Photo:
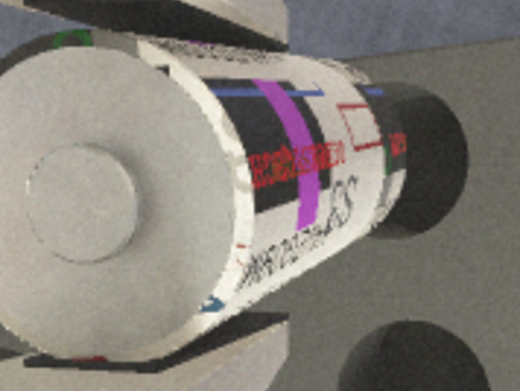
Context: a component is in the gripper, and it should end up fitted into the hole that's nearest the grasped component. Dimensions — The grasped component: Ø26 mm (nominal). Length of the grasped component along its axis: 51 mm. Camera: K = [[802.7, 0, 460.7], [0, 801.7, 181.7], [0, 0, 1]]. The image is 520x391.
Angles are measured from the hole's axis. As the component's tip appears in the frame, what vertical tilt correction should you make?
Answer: Tip tilted down
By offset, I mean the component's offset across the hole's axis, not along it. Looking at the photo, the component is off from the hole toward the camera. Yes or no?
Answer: No
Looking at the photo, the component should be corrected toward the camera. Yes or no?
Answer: Yes
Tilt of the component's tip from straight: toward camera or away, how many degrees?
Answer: Away, 2.5°
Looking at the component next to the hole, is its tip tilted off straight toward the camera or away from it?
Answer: Its tip is tilted off away from the camera.
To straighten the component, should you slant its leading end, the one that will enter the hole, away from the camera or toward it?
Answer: toward
